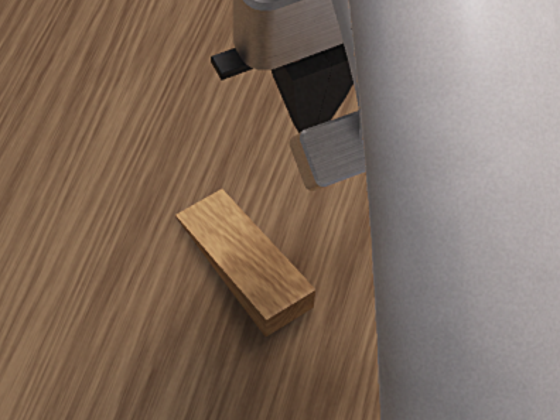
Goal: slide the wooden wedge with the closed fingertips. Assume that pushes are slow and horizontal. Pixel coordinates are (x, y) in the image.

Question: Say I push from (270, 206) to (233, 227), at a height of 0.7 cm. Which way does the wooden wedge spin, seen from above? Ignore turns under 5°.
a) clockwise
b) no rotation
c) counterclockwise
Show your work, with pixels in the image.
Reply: In the image, it goes mostly left.
The center of mass is at (255, 270).
The push's line passes above the center of mass.
Pushing left, above the center of mass, turns it counterclockwise.
Answer: c
